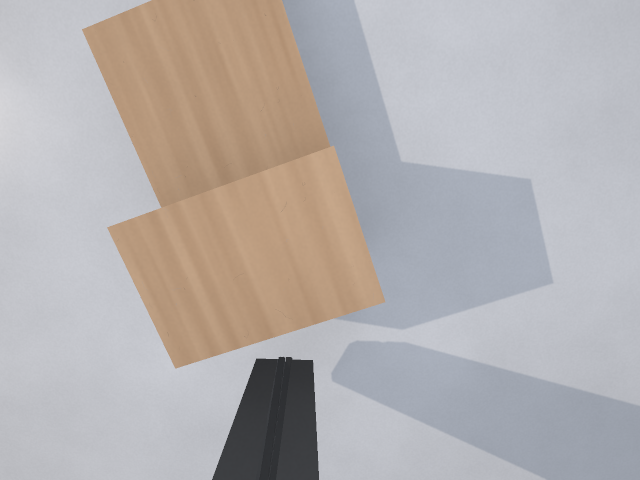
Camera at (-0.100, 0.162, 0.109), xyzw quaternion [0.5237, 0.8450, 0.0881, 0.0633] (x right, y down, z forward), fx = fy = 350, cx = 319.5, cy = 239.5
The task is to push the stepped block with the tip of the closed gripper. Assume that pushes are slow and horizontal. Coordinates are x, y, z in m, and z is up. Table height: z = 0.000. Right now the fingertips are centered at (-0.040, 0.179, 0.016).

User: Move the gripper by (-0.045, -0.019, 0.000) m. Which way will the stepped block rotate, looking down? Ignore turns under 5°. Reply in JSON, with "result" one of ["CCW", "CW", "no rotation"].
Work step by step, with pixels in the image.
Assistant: The push goes from (286, 374) to (292, 212).
In the image, it goes mostly up.
The center of mass is at (248, 193).
The push's line passes right of the center of mass.
Pushing up, right of the center of mass, turns it counterclockwise.
Answer: {"result": "CCW"}

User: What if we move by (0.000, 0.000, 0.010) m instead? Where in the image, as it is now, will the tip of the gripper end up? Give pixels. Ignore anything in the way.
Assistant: (282, 395)

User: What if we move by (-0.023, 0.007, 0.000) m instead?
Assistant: (341, 320)
